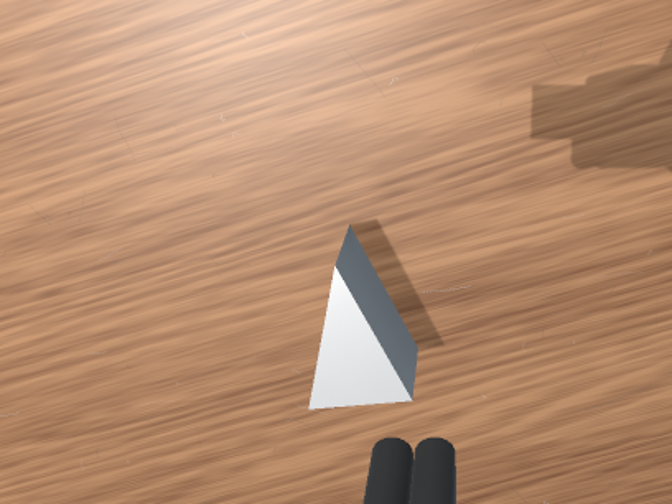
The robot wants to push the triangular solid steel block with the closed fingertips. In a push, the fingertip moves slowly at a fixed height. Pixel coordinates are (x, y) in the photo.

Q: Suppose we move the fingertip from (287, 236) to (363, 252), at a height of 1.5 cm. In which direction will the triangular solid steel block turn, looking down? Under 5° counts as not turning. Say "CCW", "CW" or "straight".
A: CW
